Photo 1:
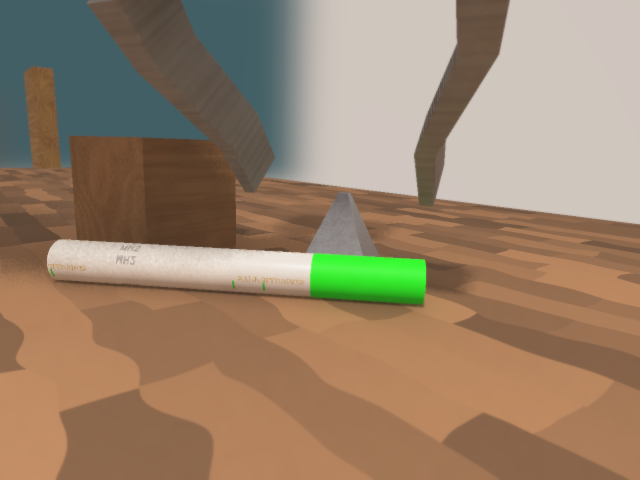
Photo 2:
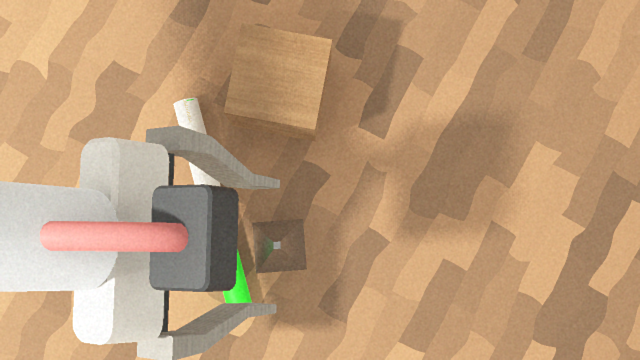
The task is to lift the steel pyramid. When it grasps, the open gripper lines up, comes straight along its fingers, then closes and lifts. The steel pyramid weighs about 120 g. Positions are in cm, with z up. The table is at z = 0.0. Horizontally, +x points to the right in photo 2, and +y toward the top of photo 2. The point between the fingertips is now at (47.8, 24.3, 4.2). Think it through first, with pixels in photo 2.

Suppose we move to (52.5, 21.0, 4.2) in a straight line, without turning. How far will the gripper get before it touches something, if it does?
Path of the gripper's tip: (264, 245) to (340, 300)
Height above the table: 4.2 cm to 4.2 cm
Nothing is in the way.
Answer: All the way
